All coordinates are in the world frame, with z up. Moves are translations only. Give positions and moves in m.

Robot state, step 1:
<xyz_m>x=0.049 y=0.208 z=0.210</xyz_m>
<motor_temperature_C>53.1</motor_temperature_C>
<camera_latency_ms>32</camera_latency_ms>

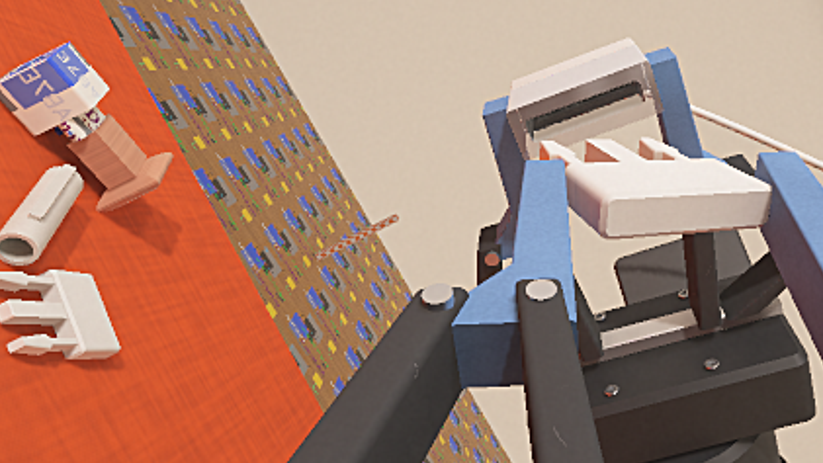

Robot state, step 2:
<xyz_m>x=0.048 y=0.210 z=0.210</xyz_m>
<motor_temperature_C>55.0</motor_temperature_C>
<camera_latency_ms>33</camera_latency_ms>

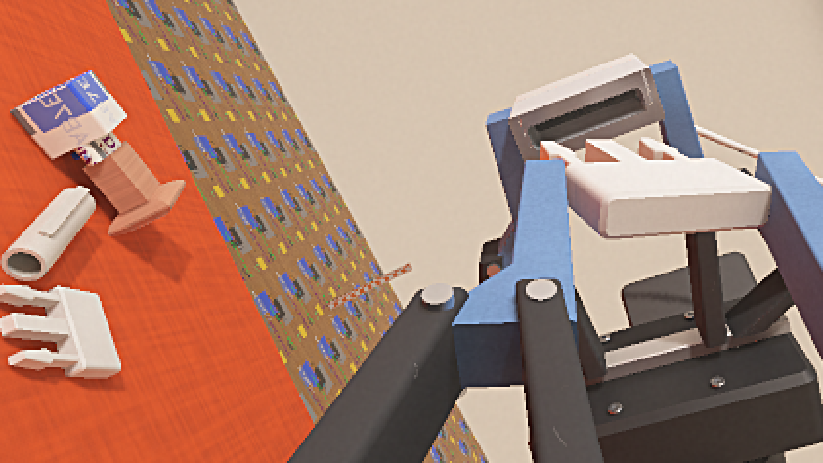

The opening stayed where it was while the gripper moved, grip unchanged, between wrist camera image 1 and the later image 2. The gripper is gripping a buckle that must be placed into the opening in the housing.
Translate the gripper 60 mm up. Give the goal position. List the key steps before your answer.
Now at x=0.048 y=0.210 z=0.210
Move by x=0.000 y=0.000 z=0.060
x: 0.048 + 0.000 = 0.048
y: 0.210 + 0.000 = 0.210
z: 0.210 + 0.060 = 0.270
Answer: x=0.048 y=0.210 z=0.270

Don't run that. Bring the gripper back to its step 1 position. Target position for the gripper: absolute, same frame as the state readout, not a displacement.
x=0.049 y=0.208 z=0.210
